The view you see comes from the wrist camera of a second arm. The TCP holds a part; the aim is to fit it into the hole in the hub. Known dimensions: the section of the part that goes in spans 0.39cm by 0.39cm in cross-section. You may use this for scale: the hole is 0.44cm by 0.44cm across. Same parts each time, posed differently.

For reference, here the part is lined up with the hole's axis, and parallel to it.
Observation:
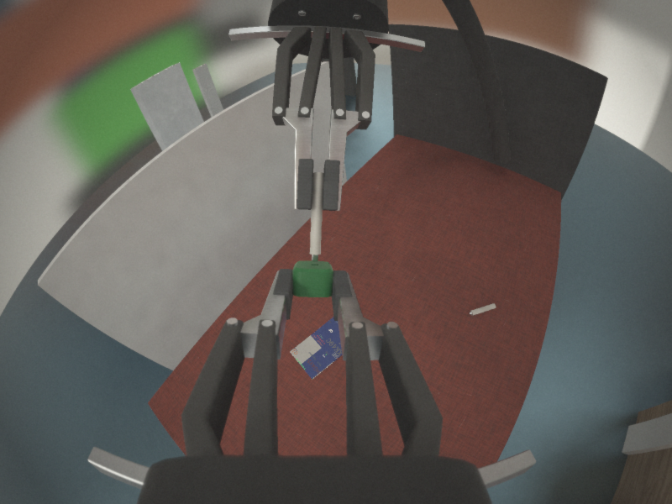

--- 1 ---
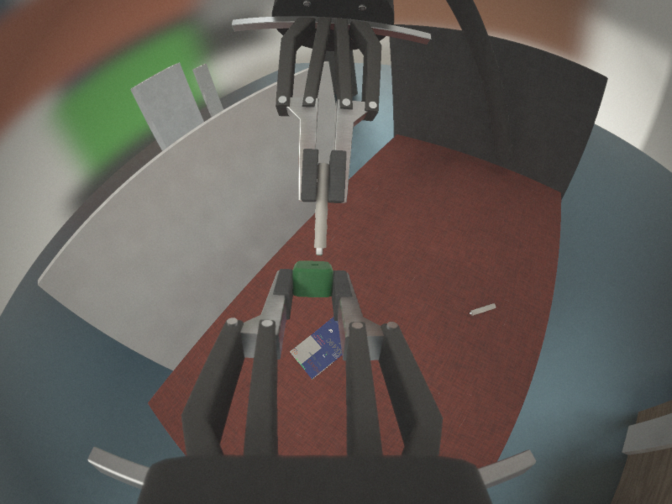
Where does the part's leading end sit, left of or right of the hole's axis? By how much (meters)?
right, 0.0028 m

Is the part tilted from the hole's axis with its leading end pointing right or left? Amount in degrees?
0 degrees
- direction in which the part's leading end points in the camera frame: [-0.05, 0.99, 0.16]

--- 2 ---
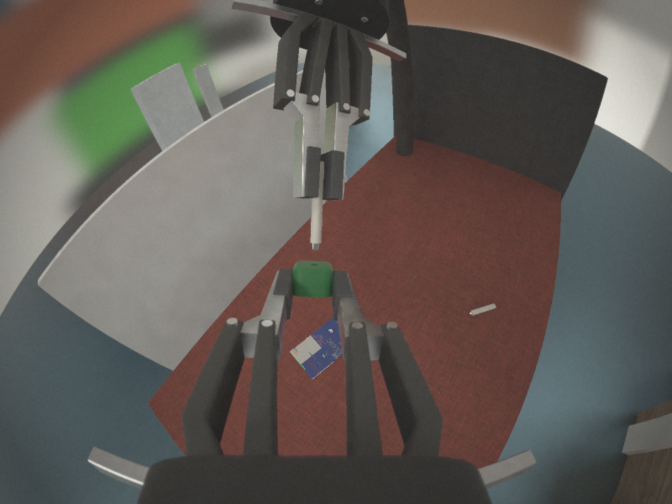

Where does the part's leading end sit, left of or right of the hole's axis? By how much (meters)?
right, 0.0001 m

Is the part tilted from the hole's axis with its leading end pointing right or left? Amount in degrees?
0 degrees
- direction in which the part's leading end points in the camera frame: [-0.04, 0.99, 0.16]

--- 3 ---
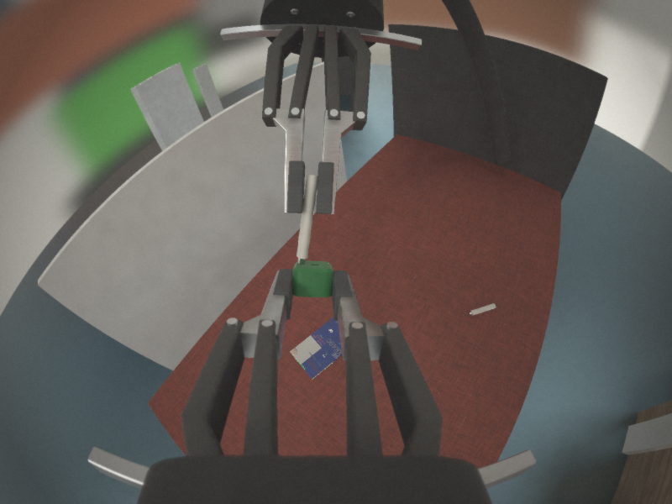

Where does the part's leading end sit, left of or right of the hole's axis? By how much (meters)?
left, 0.0082 m

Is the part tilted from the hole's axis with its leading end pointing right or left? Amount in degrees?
left, 5 degrees
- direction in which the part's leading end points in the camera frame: [-0.15, 0.95, 0.29]
